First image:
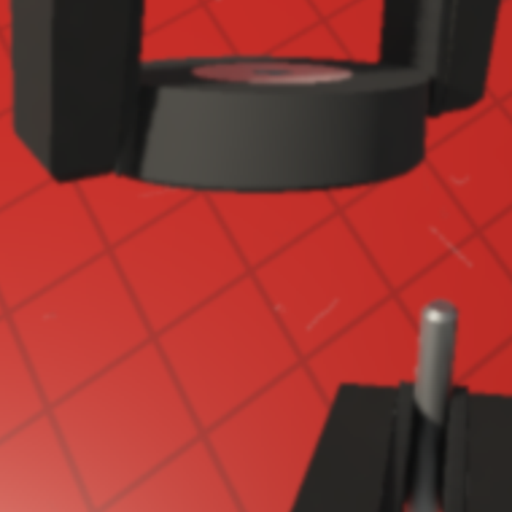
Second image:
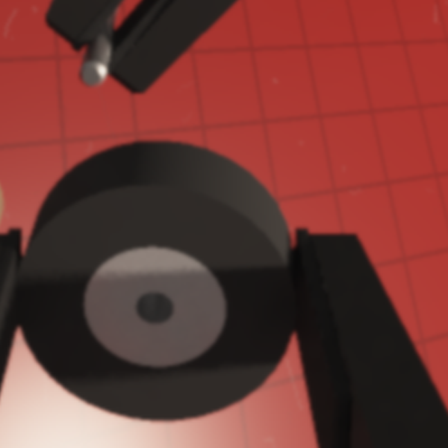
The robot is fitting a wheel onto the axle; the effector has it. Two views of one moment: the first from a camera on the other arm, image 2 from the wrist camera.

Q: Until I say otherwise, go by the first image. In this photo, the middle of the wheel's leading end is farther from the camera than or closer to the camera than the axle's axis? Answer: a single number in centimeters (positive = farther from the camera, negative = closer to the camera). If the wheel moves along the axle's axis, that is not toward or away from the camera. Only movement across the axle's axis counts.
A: 1.1

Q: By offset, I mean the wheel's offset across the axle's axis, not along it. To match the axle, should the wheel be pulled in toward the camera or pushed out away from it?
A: Pulled in

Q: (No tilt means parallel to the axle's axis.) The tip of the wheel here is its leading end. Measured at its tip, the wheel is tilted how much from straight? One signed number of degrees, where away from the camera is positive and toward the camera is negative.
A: -11°

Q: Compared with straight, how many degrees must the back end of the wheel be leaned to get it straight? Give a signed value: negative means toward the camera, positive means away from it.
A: -11°

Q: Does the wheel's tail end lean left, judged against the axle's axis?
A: Yes

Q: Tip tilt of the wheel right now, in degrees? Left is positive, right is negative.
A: -2°

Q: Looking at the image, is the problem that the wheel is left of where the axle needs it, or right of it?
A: It's left of it.
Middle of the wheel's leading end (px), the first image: (267, 159)
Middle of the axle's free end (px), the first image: (441, 306)
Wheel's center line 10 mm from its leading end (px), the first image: (273, 74)
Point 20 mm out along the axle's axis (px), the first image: (456, 132)
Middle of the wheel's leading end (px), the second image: (162, 251)
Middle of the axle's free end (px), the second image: (91, 76)
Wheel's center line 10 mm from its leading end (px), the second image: (155, 306)
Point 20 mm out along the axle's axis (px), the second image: (77, 135)
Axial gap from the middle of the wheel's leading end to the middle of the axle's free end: 1.2 cm
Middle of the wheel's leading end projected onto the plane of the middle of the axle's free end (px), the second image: (163, 207)
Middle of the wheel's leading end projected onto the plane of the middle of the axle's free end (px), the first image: (260, 252)
